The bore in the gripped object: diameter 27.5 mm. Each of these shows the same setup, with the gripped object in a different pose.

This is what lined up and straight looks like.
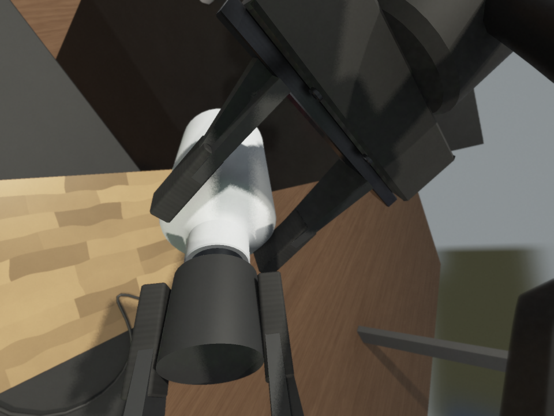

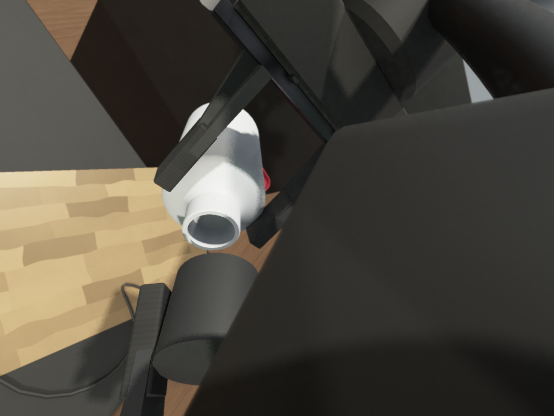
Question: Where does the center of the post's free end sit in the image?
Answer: (211, 232)
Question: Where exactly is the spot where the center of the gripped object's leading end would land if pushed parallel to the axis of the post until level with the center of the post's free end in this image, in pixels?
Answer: (222, 231)

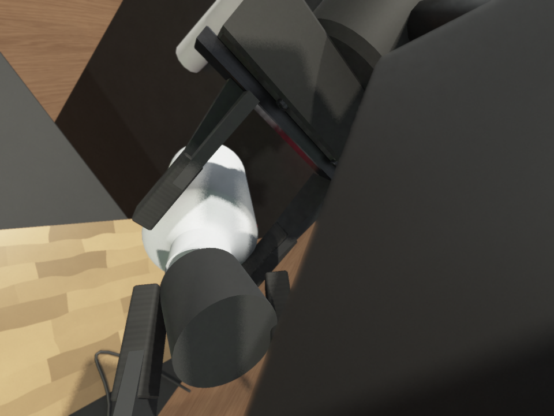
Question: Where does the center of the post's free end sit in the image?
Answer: (199, 273)
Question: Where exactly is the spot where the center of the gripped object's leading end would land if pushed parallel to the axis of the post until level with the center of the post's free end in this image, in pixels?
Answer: (204, 272)

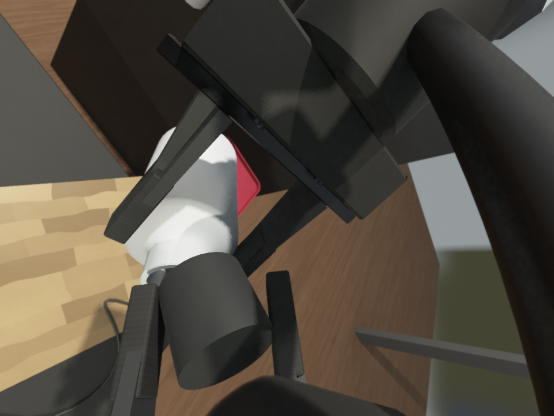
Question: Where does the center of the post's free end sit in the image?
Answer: (174, 283)
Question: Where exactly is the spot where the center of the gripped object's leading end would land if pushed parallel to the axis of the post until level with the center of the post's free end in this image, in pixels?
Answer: (203, 268)

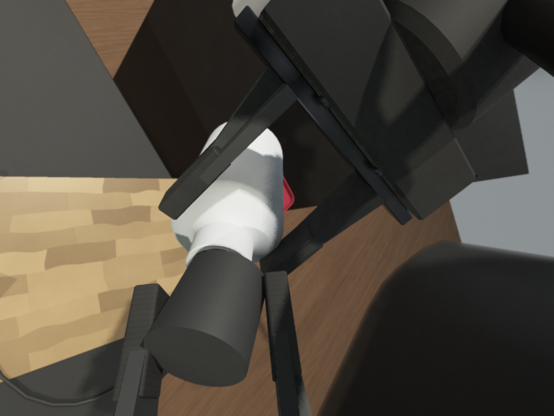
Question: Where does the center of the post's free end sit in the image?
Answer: (218, 267)
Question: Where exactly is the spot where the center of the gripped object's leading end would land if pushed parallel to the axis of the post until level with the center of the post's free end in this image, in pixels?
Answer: (229, 267)
